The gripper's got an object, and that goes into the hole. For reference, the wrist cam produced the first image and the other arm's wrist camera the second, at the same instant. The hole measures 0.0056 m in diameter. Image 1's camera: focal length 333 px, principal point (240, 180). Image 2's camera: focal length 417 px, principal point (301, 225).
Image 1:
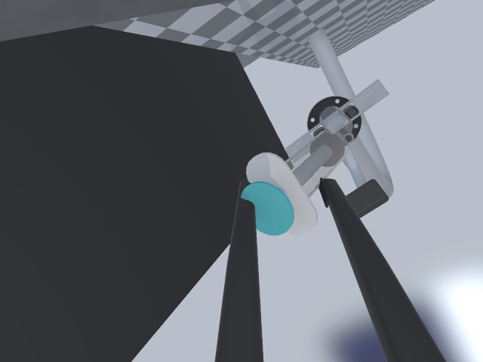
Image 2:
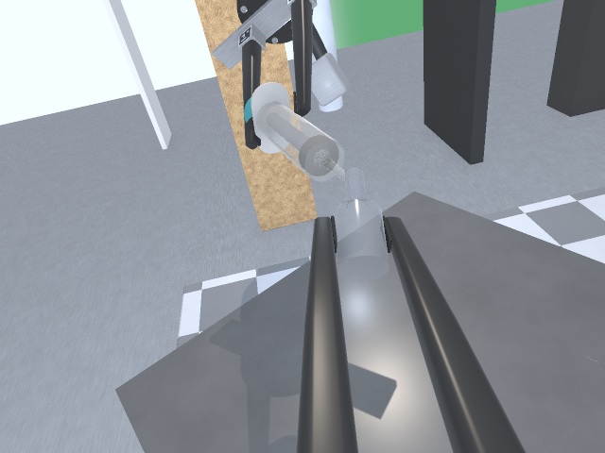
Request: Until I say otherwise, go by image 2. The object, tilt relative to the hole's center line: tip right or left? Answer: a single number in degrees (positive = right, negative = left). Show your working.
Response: Tip at (346, 177)
50 mm back along its center line: (301, 142)
If it were straight, that would be at (340, 109)
The difference has a component of 42.7 px left
At about 1.8 px/mm, that's 42.7 / 1.8 = 23.7 mm
Its rear end leans asin(23.7 / 50) = 28° that way, so its tip points right
Answer: 28

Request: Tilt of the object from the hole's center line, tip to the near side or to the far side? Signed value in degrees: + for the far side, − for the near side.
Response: -17

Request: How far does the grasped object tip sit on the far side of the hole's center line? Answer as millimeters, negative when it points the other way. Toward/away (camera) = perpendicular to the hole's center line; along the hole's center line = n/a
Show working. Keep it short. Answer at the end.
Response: Image 2: tip at (346, 177), hole at (353, 173)
Image 1: tip at (341, 136), hole at (348, 138)
Let g be the gap along the axis, d the offset away from image 2's camera, and s the offset to the right in image 2
s ≈ -3.6 mm
In image 2 it looks -1.8 mm out along the axis: 0.74 g - 0.68 d - 0.01 s = -1.8
In image 1 it looks -4.2 mm out along the axis: 0.44 g - 0.88 d + 0.17 s = -4.2
Solving: g = 2.3 mm, d = 5.2 mm
Answer: 5.2

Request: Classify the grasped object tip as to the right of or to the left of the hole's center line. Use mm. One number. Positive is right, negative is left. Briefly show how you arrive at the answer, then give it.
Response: Tip at (346, 177), hole at (353, 173)
Gap along the axis ≈ 2.4 mm
Pushed straight in, it lands at (346, 181)
Its miss has a component of 7.7 px left
Scale that way ≈ 2.16 px/mm
Offset = 7.7 / 2.16 = 3.6 mm
Answer: -3.6
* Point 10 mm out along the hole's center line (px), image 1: (352, 143)
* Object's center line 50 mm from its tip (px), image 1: (314, 162)
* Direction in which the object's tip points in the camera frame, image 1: [0.55, -0.41, 0.73]
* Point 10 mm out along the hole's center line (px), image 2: (352, 157)
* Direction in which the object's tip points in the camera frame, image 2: [0.43, 0.49, -0.76]
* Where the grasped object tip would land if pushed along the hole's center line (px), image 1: (340, 135)

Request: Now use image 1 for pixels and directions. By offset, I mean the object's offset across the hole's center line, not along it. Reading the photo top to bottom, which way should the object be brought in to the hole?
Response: Toward the bottom

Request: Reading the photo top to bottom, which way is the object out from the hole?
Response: Toward the top
